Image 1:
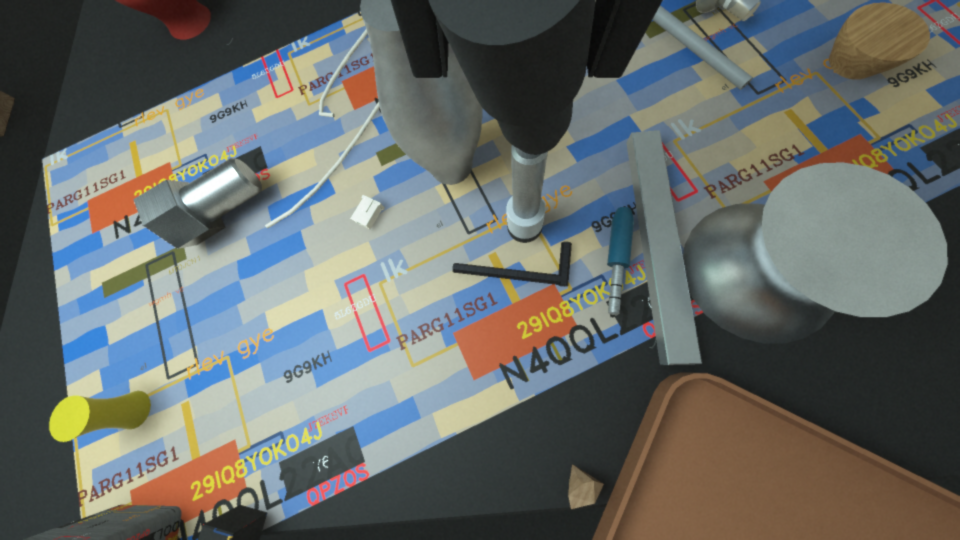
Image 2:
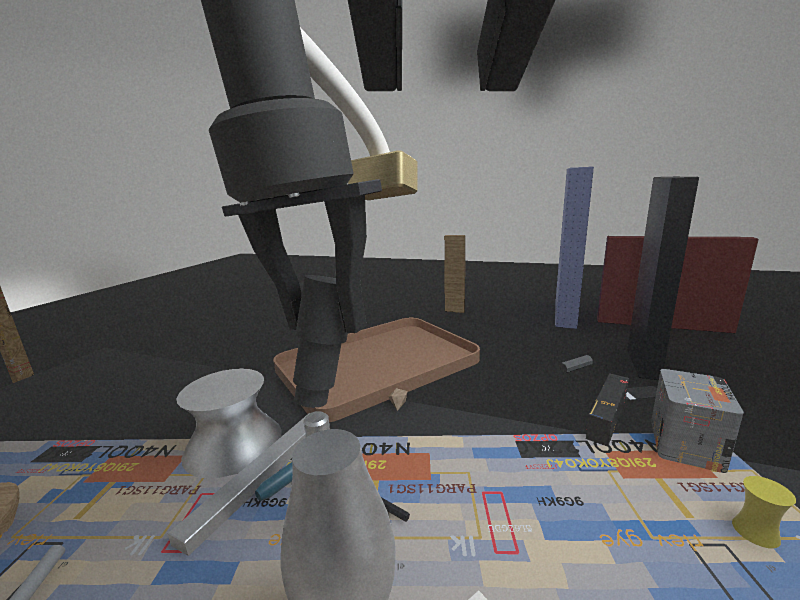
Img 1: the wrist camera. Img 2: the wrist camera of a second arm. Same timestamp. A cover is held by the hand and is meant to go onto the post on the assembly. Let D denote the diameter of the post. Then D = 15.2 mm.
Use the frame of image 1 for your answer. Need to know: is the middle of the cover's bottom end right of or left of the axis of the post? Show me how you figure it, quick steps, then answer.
Bottom at [537, 128], post at [529, 146]
Gap along the axis ≈ 11.1 mm
Pushed straight on, it lands at [535, 145]
Its miss has a component of 5.6 px right
Scale that way ≈ 2.46 px/mm
Offset = 5.6 / 2.46 = 2.3 mm
Answer: right
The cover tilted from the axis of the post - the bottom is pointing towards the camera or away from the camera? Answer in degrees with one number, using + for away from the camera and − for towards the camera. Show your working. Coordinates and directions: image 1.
If it were straight, the cover would be seen about 37° from end-on
It's seen about 22° from end-on
Its rear end leans 37 - 22 = 15° towards the camera, so its bottom points away from the camera
Answer: 15
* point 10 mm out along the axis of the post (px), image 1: [530, 130]
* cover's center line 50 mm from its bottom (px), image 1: [523, 47]
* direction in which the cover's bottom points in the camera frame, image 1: [0.22, -0.01, 0.97]
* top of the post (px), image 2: [315, 416]
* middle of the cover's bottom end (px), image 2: [310, 400]
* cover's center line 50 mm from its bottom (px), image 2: [323, 322]
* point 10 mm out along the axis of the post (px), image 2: [313, 402]
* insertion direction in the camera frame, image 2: [0.05, 0.95, 0.30]
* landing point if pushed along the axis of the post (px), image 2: [312, 416]
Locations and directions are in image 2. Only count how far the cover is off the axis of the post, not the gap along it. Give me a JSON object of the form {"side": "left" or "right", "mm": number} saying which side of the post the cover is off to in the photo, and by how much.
{"side": "left", "mm": 1.7}
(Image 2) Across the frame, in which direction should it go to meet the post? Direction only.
right
